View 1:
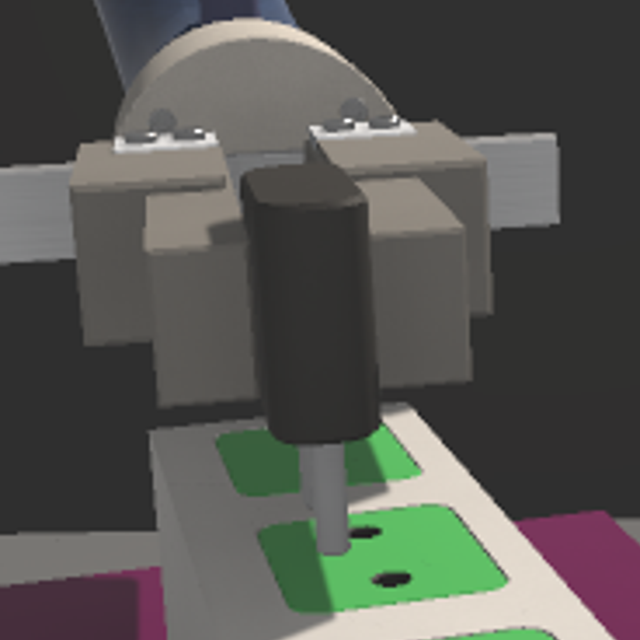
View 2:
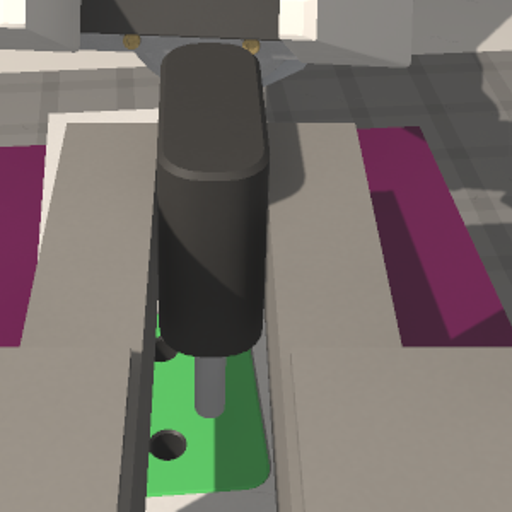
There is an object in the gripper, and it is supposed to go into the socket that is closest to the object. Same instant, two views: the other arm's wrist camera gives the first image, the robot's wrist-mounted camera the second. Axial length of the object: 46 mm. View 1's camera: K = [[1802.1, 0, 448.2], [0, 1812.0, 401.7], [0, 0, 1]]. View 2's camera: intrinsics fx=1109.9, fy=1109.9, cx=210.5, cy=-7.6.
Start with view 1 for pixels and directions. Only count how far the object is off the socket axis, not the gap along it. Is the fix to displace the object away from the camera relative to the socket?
Yes

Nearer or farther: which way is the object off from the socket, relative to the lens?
Nearer

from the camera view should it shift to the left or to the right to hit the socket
to the right

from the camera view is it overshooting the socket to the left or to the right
to the left

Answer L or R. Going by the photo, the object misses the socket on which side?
L

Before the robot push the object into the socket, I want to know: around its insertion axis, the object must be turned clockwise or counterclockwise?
Counterclockwise

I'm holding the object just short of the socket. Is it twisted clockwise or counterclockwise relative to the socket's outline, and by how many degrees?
Clockwise, 4.1 degrees.

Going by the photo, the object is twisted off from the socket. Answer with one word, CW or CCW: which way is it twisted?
CW
